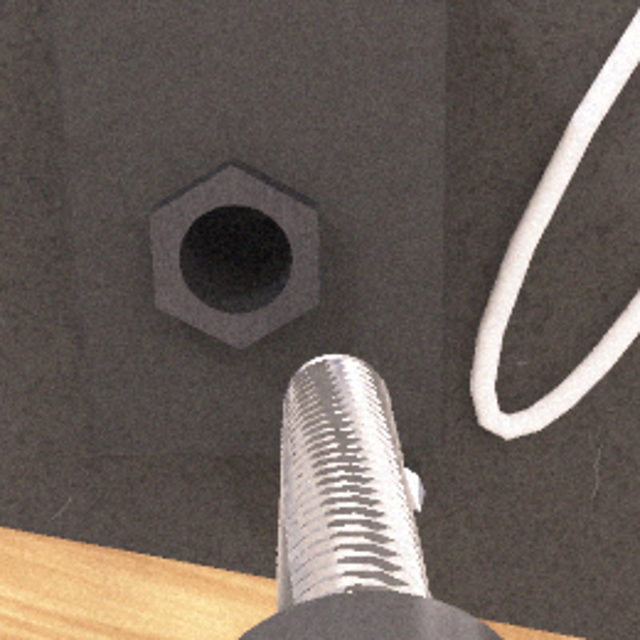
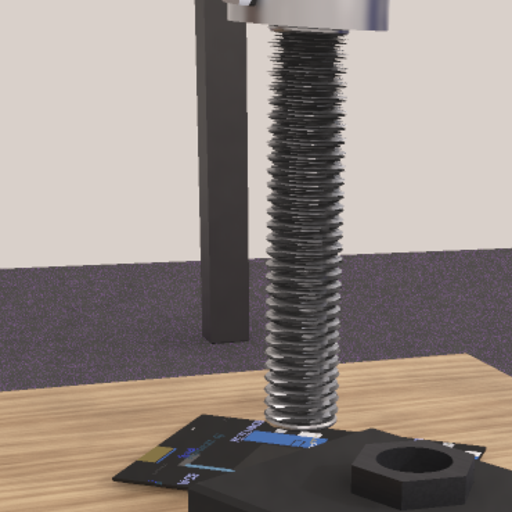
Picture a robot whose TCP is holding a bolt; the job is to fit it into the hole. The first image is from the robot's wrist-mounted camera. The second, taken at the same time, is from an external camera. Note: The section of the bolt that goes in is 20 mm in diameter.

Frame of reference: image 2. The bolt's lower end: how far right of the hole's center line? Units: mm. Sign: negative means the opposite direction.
-30.5

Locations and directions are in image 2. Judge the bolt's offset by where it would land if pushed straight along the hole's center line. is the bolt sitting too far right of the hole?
no

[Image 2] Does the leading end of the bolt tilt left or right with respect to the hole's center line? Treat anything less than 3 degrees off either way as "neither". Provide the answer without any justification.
neither

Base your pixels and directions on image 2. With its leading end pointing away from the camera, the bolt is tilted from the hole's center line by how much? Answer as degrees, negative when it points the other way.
1

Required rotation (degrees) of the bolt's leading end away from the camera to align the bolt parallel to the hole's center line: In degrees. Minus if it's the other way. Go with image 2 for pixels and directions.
-1

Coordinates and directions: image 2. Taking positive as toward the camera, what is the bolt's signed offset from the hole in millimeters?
-3.6 mm
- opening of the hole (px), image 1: (236,260)
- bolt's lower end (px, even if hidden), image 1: (336,401)
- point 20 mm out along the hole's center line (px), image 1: (229,292)
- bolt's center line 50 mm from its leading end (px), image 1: (347,528)
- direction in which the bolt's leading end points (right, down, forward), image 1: [-0.06, -0.32, 0.95]
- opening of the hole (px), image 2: (414,459)
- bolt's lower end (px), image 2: (301,420)
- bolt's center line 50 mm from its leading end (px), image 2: (304,232)
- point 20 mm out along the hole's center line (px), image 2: (417,387)
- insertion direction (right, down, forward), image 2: [-0.05, 0.94, 0.35]
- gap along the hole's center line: 8.9 mm
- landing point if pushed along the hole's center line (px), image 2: (300,452)
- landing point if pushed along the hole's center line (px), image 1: (334,383)

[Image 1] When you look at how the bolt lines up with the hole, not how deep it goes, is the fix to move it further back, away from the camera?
No

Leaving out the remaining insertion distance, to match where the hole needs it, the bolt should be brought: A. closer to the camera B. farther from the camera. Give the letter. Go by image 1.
A
